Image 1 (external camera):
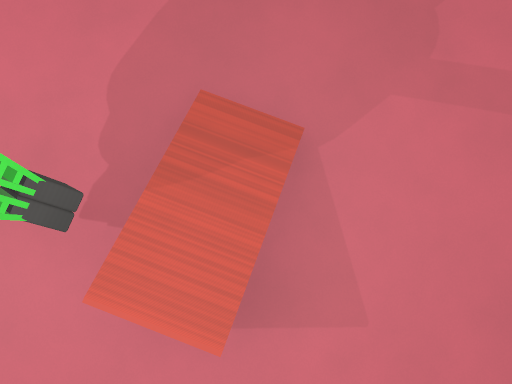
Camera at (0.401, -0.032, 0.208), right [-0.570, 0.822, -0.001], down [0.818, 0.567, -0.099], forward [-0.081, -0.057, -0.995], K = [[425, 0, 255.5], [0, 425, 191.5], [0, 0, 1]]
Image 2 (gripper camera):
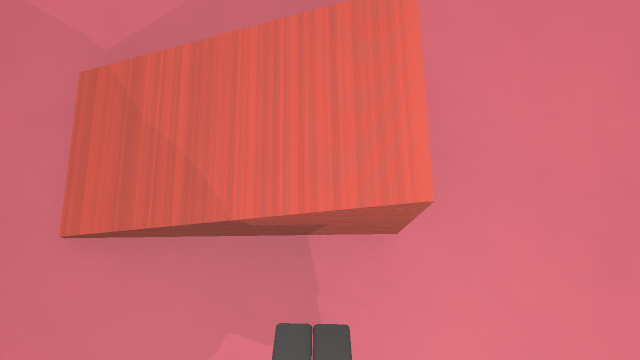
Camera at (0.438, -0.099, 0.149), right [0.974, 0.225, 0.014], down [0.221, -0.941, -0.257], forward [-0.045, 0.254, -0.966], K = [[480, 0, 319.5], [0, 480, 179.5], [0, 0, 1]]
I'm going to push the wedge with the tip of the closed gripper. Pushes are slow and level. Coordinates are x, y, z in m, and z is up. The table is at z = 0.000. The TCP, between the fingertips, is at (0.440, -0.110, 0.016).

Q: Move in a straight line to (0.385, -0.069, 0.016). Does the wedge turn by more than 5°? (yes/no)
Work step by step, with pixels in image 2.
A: The push goes from (312, 354) to (157, 162).
In image 2, it goes mostly up.
The center of mass is at (277, 134).
The push's line passes left of the center of mass.
Pushing up, left of the center of mass, turns it clockwise.
Answer: yes
